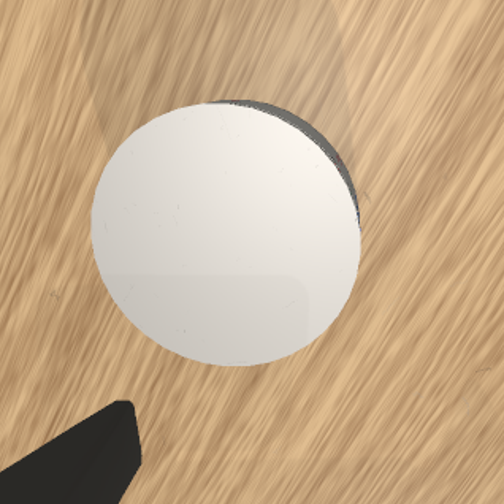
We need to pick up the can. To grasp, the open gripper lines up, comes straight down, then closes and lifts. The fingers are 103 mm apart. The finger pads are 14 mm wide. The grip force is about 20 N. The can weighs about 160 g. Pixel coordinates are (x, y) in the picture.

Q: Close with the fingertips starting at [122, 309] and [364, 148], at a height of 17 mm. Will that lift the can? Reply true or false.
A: true
